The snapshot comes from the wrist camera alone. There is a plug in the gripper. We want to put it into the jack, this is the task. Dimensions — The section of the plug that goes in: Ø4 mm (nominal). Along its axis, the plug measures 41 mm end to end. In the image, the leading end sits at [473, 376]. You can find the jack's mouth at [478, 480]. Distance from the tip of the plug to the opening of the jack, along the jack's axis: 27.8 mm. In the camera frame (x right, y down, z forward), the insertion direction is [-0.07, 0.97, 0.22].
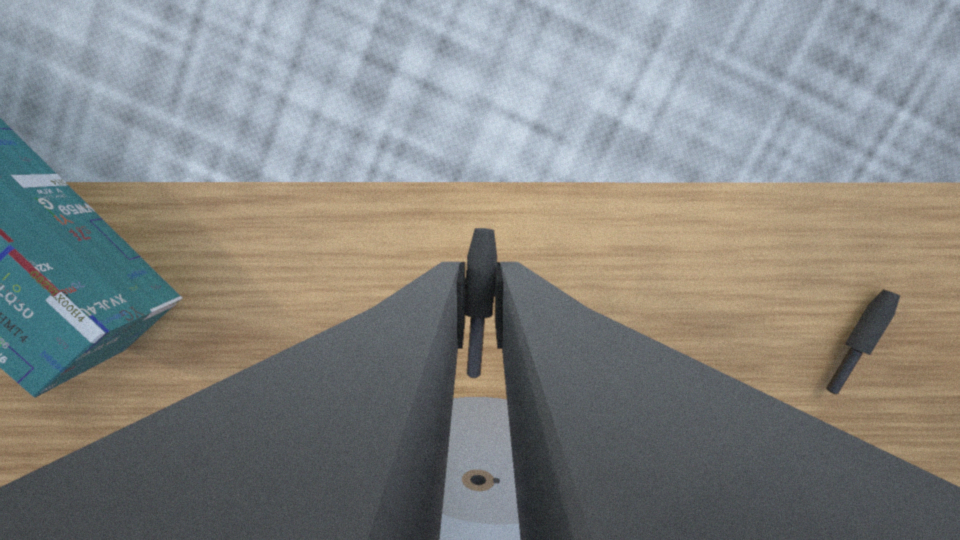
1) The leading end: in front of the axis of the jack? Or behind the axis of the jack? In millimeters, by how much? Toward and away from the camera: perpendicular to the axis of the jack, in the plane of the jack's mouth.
Behind, 6.2 mm
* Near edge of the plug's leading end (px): [473, 378]
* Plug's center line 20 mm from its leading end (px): [478, 306]
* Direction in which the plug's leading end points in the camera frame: [-0.07, 0.97, 0.22]
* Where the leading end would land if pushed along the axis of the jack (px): [466, 464]
